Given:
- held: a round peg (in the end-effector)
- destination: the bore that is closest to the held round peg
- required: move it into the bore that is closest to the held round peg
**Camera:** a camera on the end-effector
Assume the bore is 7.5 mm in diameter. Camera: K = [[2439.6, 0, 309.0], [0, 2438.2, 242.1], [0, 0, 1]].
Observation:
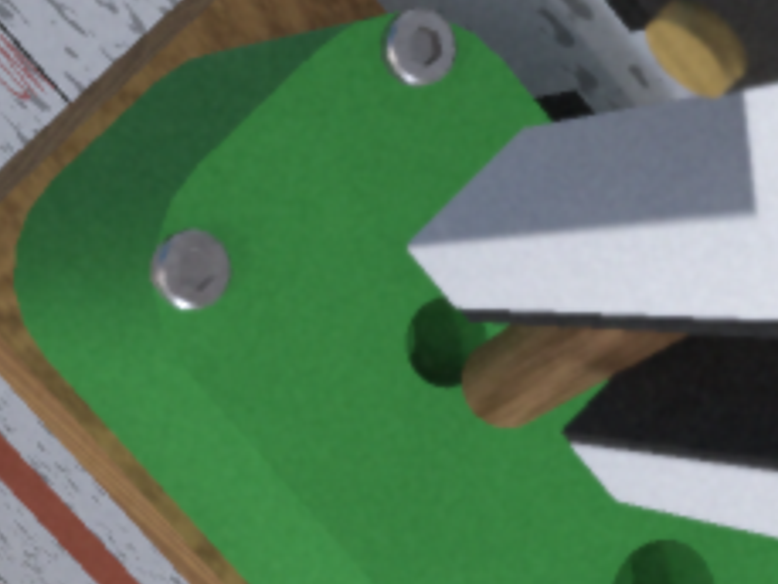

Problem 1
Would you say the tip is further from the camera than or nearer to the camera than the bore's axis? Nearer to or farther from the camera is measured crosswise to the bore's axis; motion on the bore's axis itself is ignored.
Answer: Further
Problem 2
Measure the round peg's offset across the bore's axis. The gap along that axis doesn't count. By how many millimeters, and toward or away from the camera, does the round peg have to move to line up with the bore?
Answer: 1 mm toward the camera.
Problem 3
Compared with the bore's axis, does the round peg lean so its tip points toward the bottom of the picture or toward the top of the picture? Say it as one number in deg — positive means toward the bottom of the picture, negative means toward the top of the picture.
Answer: 12.1
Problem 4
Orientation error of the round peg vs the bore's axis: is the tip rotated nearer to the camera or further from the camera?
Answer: Further
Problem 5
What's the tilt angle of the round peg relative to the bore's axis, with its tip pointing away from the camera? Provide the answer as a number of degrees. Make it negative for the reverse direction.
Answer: 11.6
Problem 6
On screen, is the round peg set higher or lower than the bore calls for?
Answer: lower
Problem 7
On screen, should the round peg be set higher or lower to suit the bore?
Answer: higher
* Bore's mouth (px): [447, 342]
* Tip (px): [505, 383]
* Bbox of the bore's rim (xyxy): [405, 296, 487, 387]
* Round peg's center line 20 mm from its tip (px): [586, 333]
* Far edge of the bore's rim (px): [487, 345]
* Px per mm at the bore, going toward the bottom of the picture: 12.2
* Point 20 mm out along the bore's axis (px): [566, 350]
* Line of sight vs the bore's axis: 26.4 deg
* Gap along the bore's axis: 8 mm
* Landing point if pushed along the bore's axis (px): [458, 378]
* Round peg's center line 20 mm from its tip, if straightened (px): [635, 396]
